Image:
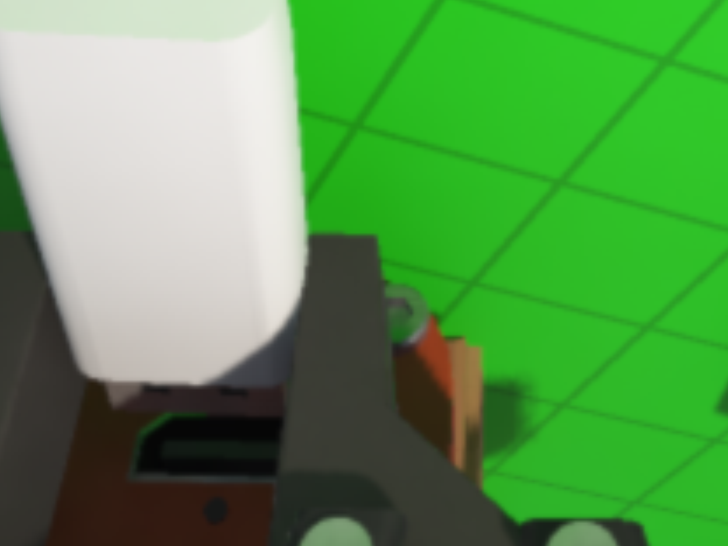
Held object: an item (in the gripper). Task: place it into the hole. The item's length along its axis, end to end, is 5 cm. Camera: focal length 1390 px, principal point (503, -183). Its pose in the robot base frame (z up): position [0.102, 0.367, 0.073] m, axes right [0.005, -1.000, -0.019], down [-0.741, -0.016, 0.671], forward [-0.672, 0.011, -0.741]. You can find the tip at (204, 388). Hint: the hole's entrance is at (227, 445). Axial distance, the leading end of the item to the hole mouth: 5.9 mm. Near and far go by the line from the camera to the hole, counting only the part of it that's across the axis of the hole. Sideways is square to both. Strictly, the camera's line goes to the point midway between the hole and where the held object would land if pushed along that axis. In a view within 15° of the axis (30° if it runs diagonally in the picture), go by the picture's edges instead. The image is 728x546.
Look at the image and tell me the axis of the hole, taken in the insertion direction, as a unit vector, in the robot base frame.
[-1.00, 0.00, 0.00]
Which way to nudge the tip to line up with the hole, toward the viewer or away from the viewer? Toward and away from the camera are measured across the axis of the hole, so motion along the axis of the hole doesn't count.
Toward
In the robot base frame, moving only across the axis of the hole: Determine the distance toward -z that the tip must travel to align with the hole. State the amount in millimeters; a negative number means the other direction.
-2.1
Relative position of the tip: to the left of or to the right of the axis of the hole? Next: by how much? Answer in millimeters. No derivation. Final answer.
Left, 0.4 mm
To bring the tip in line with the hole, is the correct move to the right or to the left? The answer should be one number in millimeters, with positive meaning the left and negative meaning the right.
-0.4
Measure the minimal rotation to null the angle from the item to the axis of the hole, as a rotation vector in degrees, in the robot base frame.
[0, -1, 3]
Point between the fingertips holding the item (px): (200, 280)
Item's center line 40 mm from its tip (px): (149, 89)
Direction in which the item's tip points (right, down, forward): [-0.05, 0.75, 0.66]
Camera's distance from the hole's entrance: 13.1 cm
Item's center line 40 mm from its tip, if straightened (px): (116, 95)
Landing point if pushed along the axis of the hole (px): (214, 420)
